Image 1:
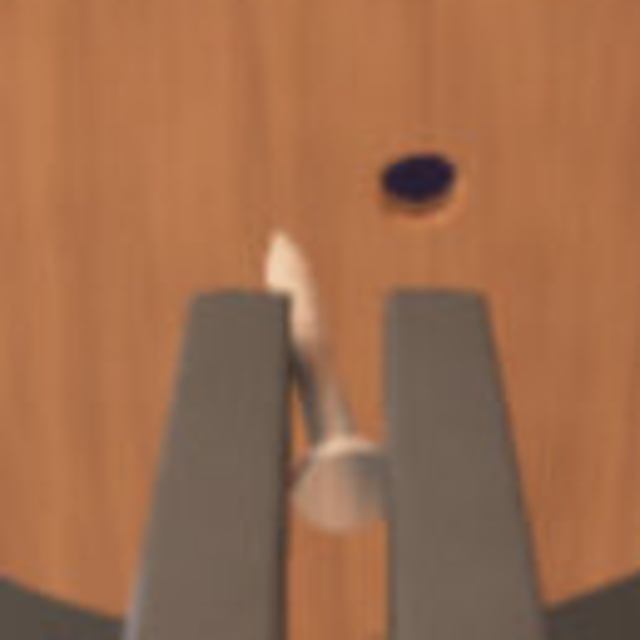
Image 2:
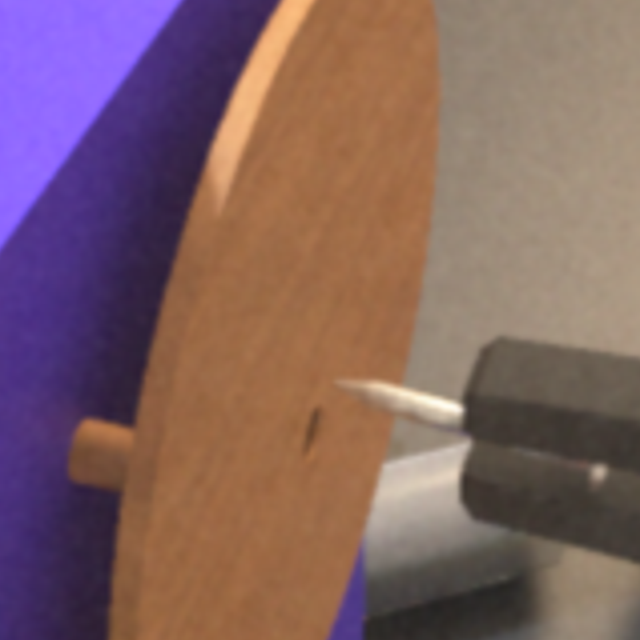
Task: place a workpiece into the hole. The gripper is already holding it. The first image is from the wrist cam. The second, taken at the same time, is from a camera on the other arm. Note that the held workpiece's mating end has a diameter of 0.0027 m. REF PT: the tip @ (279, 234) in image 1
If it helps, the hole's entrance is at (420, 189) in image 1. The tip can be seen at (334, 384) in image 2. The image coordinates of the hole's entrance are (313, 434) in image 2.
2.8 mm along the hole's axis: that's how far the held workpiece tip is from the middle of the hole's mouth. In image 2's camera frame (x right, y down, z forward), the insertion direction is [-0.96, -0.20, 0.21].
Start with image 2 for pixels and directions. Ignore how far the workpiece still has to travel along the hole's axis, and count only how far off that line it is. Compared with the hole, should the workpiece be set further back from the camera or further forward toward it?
Further back

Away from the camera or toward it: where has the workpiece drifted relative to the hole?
Toward it

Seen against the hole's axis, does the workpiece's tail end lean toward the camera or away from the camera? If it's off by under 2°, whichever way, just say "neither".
away

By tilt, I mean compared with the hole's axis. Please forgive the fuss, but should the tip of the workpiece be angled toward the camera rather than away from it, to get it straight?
No

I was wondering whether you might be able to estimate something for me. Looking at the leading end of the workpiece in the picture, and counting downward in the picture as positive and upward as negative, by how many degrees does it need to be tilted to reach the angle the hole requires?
+3.1°

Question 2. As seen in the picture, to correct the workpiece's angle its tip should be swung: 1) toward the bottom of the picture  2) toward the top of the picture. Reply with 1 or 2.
1
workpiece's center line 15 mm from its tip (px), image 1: (314, 367)
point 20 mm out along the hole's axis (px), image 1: (440, 380)
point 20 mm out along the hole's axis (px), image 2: (506, 479)
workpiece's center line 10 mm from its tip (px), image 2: (434, 413)
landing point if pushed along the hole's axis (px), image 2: (307, 378)
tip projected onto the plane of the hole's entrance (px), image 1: (278, 210)
